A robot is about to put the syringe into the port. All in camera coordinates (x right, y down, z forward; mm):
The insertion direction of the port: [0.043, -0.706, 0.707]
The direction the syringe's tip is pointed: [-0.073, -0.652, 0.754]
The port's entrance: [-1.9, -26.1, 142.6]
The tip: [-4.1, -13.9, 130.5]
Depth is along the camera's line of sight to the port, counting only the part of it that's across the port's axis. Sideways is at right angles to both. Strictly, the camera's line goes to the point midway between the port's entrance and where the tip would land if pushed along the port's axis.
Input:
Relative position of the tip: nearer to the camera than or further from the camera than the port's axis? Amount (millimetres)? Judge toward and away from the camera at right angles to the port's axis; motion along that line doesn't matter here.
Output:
0 mm

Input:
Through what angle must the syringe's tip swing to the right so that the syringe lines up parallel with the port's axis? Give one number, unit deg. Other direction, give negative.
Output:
+6

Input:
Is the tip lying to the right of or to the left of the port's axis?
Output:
left
